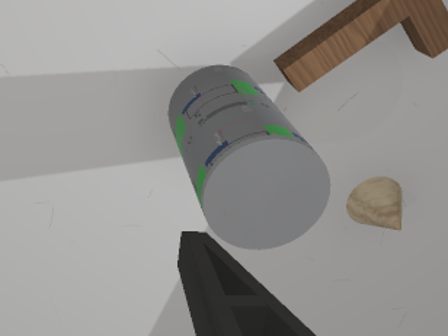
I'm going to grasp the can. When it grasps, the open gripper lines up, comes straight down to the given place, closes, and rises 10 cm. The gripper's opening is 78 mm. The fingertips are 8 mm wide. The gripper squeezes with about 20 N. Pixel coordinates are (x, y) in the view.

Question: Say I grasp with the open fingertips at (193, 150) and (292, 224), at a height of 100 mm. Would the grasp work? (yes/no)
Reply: yes
